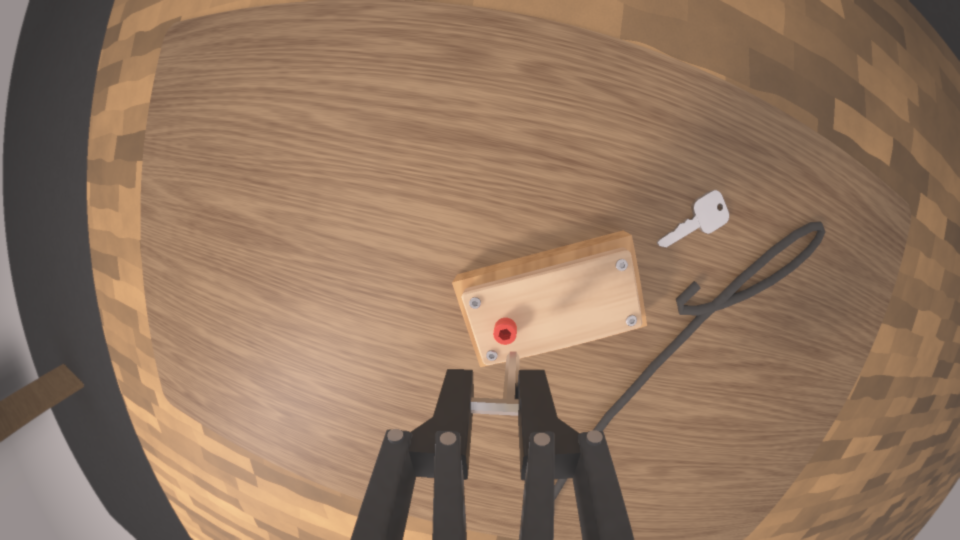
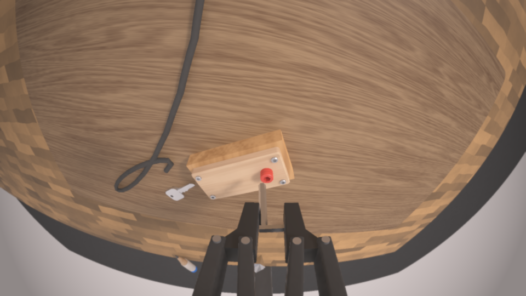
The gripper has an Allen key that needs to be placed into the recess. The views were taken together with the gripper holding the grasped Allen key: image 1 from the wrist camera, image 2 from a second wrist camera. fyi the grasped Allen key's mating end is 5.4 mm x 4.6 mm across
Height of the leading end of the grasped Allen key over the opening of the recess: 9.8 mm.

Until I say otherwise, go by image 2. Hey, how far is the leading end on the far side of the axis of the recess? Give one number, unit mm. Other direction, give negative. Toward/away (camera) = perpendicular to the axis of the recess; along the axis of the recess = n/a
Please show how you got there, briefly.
Image 2: leading end at [262, 184], recess at [266, 179]
Image 1: leading end at [513, 356], recess at [504, 334]
Let g be the gap along the axis, d the offset away from image 2's camera, and s the offset to the right in image 2
s ≈ -3.8 mm
In image 2 it looks 3.8 mm out along the axis: 0.75 g + 0.67 d + 0.01 s = 3.8
In image 1 it looks 8.5 mm out along the axis: 0.42 g - 0.9 d + 0.08 s = 8.5
Solving: g = 9.8 mm, d = -5.2 mm
So: -5.2

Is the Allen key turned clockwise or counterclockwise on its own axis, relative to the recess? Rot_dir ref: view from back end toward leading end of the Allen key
clockwise

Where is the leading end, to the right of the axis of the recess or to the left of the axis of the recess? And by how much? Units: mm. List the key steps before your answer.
Leading end at [262, 184], recess at [266, 179]
Gap along the axis ≈ 9.8 mm
Pushed straight in, it lands at [261, 174]
Its miss has a component of 5.0 px left
Scale that way ≈ 1.3 px/mm
Offset = 5.0 / 1.3 = 3.8 mm
So: left, 3.8 mm

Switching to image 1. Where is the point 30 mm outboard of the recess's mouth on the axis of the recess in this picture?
[501, 369]

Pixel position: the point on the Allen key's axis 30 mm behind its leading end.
[510, 396]

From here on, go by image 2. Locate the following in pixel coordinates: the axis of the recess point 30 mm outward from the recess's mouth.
[268, 211]

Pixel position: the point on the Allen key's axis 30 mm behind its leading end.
[263, 220]

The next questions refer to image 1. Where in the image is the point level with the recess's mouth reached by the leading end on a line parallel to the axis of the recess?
[513, 345]
